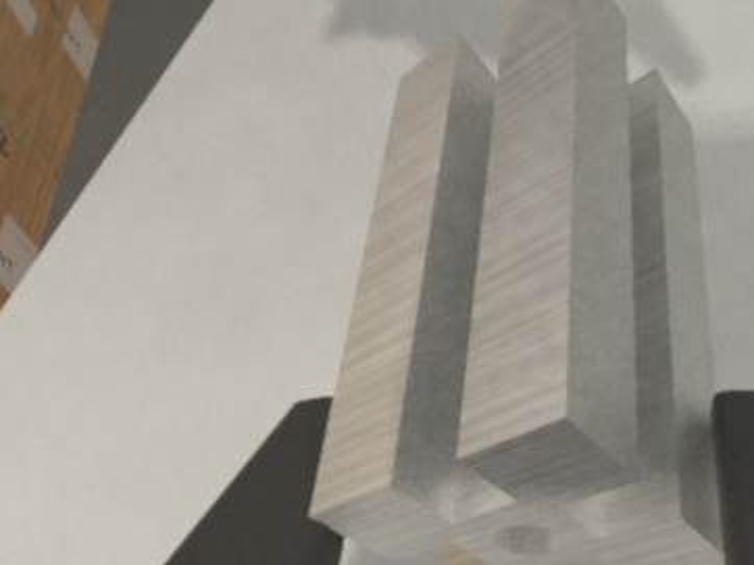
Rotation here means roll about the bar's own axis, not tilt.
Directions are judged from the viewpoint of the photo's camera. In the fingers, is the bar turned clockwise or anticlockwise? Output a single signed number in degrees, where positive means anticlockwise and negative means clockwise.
32.0
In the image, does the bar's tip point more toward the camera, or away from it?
Away
